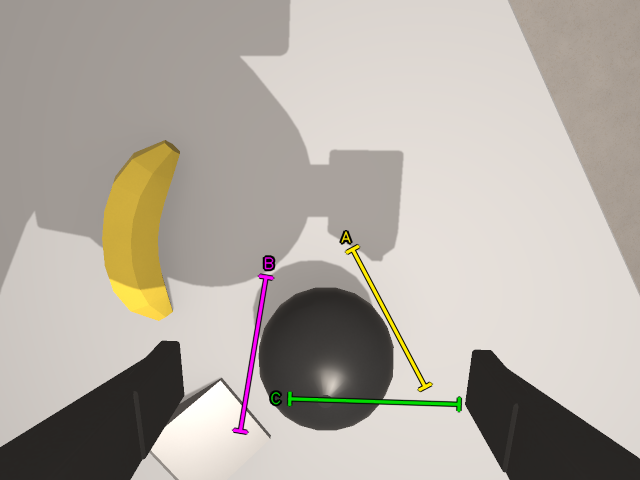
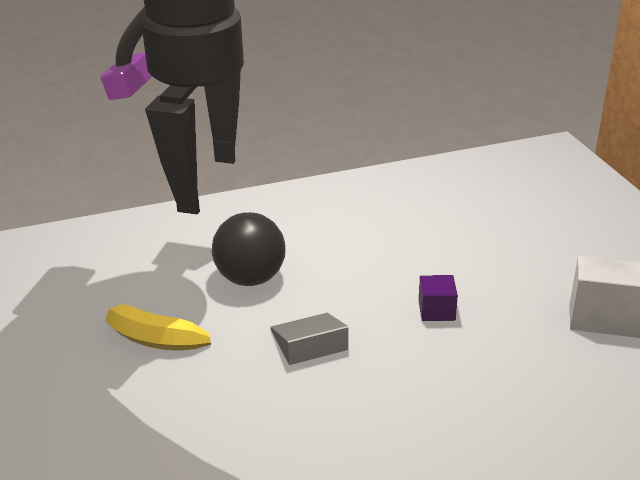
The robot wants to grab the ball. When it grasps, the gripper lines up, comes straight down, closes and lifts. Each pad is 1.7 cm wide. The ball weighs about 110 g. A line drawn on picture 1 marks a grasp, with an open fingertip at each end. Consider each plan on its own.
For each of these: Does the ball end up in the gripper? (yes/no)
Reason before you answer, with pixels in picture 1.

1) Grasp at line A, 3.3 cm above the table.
Open fingertips: (352, 249) and (425, 386)
Way in: clear.
The fingers overlap it by 2.1 cm from their tips.
They only catch its edge, so the first finger pushes it aside.
Answer: no

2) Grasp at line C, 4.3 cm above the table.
Open fingertips: (289, 398) and (459, 404)
Way in: a finger hits the ball at (284, 409).
Answer: no
